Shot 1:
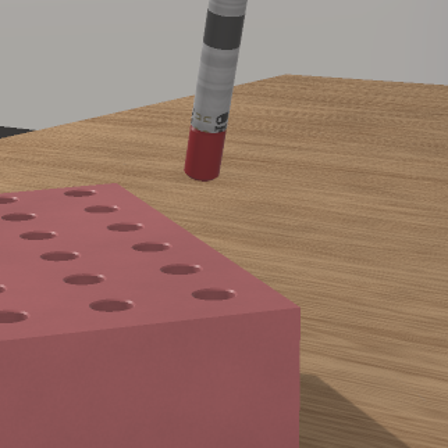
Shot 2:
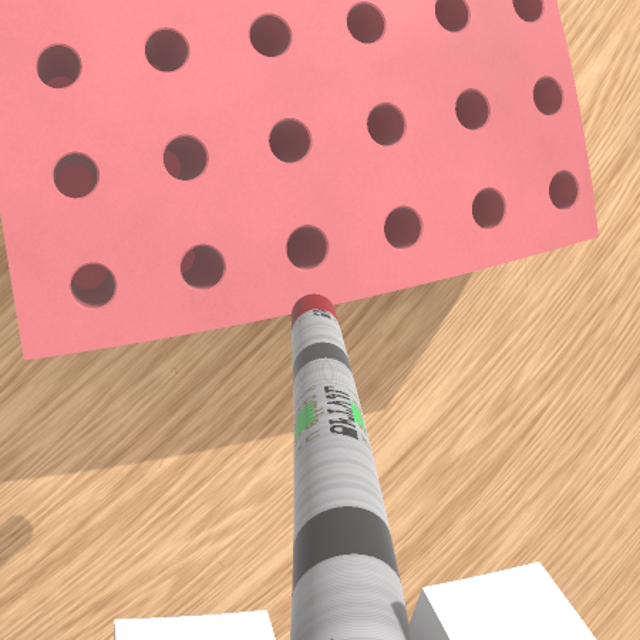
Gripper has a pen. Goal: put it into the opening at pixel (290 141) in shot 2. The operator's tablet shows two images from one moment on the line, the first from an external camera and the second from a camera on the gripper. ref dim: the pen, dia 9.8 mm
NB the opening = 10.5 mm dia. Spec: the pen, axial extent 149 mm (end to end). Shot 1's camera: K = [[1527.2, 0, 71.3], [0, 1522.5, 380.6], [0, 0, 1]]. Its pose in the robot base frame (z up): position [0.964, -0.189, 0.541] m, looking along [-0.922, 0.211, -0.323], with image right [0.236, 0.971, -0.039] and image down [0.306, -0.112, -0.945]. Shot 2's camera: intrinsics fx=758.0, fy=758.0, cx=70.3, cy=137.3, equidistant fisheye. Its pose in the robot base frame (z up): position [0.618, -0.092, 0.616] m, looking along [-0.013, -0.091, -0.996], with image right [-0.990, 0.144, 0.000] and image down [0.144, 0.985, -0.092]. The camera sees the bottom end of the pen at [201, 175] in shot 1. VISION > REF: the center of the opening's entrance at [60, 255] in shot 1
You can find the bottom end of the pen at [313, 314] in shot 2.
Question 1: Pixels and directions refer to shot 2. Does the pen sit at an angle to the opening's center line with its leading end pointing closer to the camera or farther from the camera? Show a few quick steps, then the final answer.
Leading end at [313, 314]
50 mm back along its center line: [324, 393]
If it were straight, that would be at [411, 356]
The difference has a component of 76.9 px closer to the camera
At about 5.85 px/mm, that's 76.9 / 5.85 = 13.1 mm
Its back end leans asin(13.1 / 50) = 15° that way, so its leading end points farther from the camera
Answer: Farther

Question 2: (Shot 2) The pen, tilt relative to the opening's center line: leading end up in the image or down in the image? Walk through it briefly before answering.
Leading end at [313, 314]
50 mm back along its center line: [324, 393]
If it were straight, that would be at [411, 356]
The difference has a component of 39.6 px down in the image
At about 6.34 px/mm, that's 39.6 / 6.34 = 6.2 mm
Its back end leans asin(6.2 / 50) = 7° that way, so its leading end points up in the image
Answer: Up

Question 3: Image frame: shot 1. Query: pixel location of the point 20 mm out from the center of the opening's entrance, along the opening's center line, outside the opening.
[57, 184]

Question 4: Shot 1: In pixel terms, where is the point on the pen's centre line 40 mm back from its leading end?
[222, 36]

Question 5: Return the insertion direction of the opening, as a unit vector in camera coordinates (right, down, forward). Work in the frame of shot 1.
[0.04, 0.95, 0.32]

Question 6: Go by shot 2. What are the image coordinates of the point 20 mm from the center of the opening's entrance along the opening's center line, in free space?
[315, 133]

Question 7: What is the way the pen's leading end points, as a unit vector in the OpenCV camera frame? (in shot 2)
[0.27, -0.02, 0.96]

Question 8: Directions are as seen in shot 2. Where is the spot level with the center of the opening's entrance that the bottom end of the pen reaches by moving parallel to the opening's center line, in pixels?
[286, 303]

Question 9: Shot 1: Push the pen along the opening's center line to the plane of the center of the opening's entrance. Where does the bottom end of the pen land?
[202, 248]

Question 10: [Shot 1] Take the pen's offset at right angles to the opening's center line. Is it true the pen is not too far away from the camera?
No

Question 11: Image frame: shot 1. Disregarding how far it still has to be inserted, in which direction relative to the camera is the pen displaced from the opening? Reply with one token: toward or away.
away
